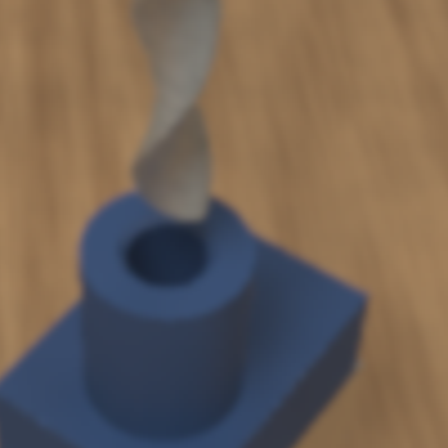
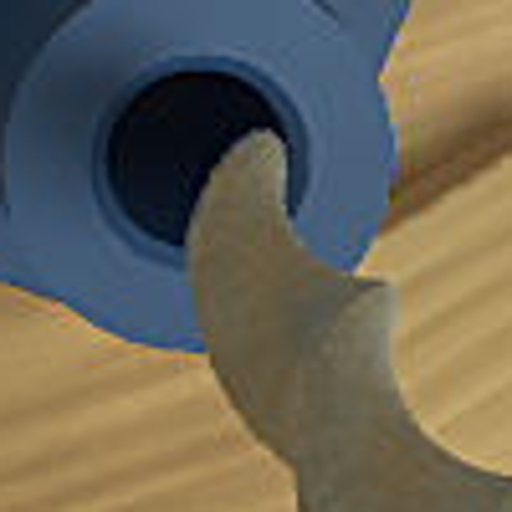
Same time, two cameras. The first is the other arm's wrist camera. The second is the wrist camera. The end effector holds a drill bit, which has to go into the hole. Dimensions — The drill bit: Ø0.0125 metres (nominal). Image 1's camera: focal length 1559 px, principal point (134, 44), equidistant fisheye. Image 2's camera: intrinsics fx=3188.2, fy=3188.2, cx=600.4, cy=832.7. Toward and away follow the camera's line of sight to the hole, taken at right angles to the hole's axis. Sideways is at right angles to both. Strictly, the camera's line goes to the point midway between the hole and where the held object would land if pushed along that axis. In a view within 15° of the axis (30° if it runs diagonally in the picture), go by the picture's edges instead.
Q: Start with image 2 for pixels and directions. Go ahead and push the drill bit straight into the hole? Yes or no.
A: Yes. It's lined up and straight, so guide it straight in.
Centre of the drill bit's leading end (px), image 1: (170, 199)
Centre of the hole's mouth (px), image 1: (167, 249)
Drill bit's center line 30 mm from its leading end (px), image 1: (174, 53)
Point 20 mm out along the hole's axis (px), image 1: (169, 162)
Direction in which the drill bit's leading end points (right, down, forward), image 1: [0.00, 0.75, 0.67]
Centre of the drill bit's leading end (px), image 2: (235, 214)
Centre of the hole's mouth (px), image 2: (201, 165)
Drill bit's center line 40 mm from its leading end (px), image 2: (367, 435)
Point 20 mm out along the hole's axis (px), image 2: (256, 257)
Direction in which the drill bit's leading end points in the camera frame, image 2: [-0.28, -0.48, 0.83]
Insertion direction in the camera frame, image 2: [-0.28, -0.48, 0.83]
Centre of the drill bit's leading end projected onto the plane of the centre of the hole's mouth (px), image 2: (203, 160)
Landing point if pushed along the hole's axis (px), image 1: (168, 250)

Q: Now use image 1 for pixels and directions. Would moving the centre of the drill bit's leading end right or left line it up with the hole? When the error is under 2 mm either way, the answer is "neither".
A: neither
